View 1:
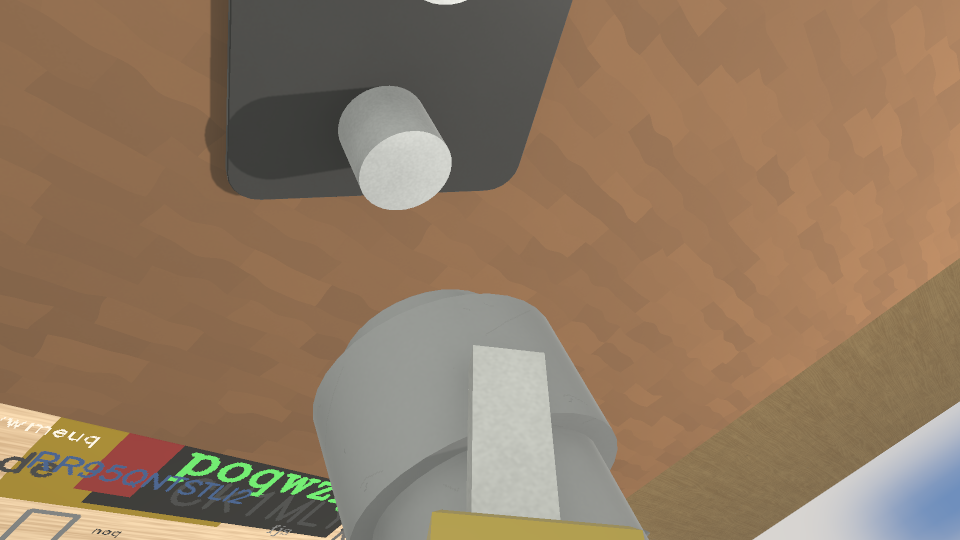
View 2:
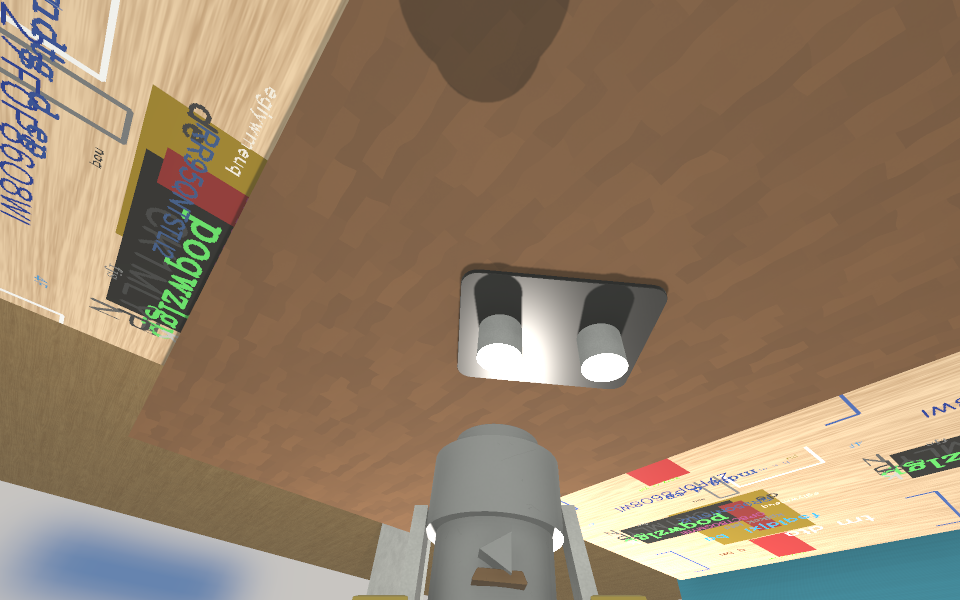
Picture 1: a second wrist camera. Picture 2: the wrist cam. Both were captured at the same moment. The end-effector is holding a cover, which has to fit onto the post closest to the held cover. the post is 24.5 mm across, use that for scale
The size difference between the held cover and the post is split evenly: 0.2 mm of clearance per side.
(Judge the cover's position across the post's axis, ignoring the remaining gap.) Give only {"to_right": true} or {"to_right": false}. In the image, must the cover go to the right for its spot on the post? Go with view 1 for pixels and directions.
{"to_right": true}
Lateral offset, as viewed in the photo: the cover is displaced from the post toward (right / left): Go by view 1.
Left
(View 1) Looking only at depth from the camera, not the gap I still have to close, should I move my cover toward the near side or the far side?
Toward the far side.
